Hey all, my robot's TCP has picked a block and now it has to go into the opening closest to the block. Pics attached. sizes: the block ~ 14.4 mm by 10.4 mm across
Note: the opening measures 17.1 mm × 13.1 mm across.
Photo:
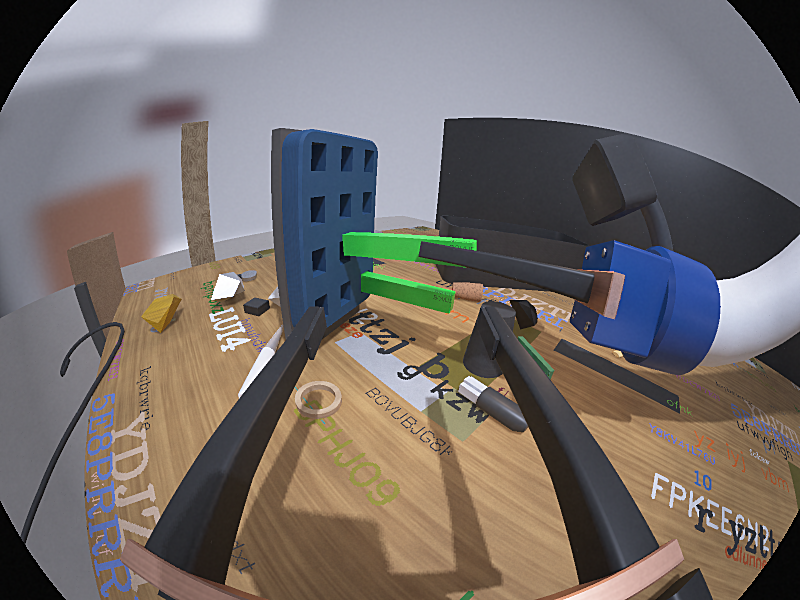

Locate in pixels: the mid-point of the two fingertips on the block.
(426, 250)

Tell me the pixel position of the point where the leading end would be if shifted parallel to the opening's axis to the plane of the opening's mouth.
(345, 243)

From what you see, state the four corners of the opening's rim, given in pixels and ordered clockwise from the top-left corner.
(339, 241), (350, 238), (350, 260), (339, 265)

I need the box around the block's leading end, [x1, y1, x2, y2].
[342, 232, 351, 254]

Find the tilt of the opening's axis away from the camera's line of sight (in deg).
56

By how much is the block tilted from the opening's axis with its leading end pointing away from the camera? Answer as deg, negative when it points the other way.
3

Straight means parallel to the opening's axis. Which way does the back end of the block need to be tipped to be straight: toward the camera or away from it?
The back end needs to be tipped away from the camera.

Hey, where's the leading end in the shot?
(346, 243)

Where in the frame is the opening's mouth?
(345, 251)

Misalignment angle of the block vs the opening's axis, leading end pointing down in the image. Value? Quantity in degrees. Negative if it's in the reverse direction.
5

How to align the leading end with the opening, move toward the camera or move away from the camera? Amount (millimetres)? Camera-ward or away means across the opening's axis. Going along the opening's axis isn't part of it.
2 mm away

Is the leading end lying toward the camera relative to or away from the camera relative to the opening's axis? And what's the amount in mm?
2 mm toward

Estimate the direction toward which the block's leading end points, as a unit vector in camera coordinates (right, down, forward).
[-0.90, -0.16, 0.40]

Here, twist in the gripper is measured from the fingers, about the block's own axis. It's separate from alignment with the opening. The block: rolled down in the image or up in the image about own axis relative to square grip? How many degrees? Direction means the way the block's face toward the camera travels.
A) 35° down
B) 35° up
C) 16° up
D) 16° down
D

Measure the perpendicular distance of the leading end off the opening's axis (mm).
6
